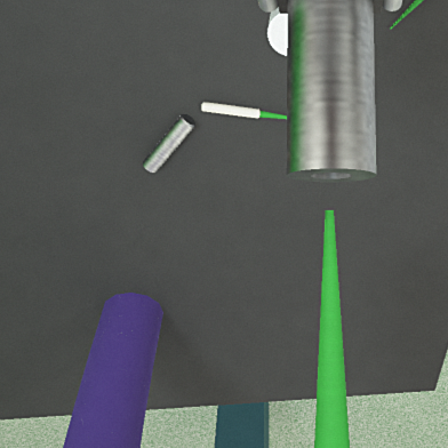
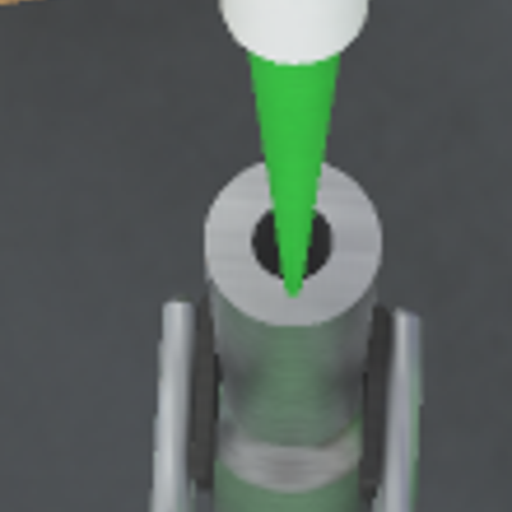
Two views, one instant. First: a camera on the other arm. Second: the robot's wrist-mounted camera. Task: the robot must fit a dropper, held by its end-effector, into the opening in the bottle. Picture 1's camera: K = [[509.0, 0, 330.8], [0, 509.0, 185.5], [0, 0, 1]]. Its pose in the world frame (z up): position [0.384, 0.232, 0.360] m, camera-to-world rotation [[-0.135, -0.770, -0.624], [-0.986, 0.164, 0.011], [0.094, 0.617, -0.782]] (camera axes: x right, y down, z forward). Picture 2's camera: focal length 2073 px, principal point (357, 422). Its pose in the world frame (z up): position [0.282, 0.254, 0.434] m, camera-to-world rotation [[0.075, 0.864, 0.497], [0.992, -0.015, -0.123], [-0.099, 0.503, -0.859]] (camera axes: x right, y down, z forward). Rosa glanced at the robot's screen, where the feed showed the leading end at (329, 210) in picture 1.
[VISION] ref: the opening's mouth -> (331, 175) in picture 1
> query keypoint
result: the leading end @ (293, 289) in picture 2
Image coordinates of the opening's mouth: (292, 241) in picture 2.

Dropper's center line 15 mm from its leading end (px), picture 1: (330, 331)
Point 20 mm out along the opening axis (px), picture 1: (332, 326)
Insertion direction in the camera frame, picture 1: [-0.01, -0.99, 0.13]
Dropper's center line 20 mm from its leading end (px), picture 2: (293, 154)
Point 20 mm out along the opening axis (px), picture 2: (293, 135)
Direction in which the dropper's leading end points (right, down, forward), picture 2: [-0.03, 0.32, 0.95]
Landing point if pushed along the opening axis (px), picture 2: (293, 311)
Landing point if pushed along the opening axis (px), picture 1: (329, 169)
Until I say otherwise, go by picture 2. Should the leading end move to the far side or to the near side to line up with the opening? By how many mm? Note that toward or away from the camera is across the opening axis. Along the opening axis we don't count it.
5.1 mm to the far side
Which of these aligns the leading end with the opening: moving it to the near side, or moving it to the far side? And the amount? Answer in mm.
5.1 mm to the far side
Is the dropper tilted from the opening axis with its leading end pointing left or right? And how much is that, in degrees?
0°
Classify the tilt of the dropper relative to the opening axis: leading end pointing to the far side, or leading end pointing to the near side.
Near side
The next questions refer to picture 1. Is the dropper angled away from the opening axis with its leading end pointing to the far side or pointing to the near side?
Near side
